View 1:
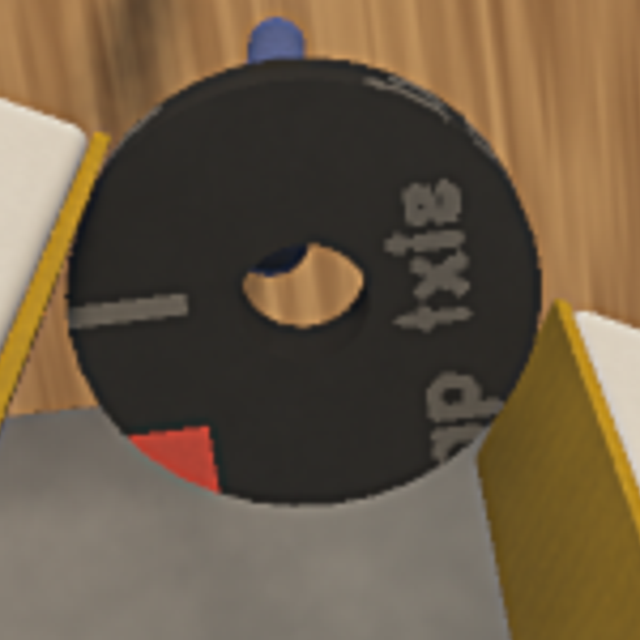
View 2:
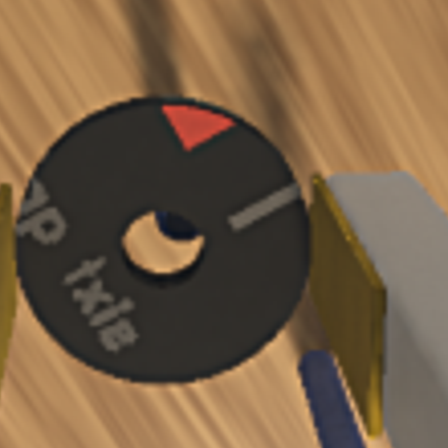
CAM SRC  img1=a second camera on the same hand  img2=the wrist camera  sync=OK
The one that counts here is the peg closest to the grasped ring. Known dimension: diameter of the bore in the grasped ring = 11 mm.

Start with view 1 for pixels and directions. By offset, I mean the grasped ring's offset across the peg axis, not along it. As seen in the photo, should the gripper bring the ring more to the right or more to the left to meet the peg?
It should bring it more to the left.
